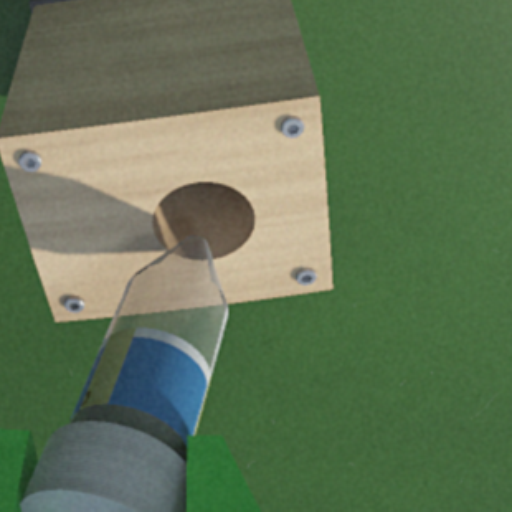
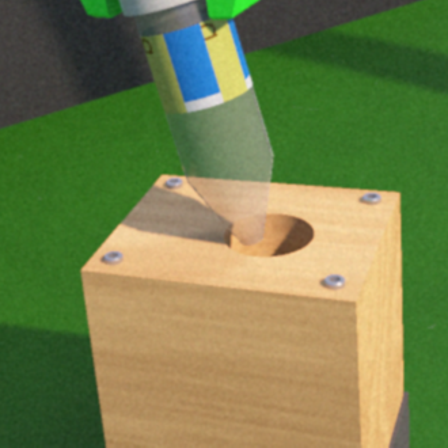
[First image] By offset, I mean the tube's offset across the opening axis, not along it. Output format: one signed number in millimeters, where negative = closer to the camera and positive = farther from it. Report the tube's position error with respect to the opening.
5
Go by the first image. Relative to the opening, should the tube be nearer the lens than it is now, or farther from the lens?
Nearer
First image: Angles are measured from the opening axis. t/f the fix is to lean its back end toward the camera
false
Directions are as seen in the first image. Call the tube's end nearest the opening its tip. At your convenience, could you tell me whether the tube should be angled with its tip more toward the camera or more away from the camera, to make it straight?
Toward
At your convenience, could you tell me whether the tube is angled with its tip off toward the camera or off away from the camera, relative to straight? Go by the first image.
Away
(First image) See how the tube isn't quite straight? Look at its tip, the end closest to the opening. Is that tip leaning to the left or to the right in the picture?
Right
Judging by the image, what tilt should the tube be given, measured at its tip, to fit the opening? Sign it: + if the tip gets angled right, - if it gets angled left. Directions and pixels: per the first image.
-14°
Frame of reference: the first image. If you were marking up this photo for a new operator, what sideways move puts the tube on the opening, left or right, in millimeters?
Right, 2 mm
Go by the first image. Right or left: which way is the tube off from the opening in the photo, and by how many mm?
Left, 2 mm
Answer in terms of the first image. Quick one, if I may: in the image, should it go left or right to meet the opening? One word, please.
right
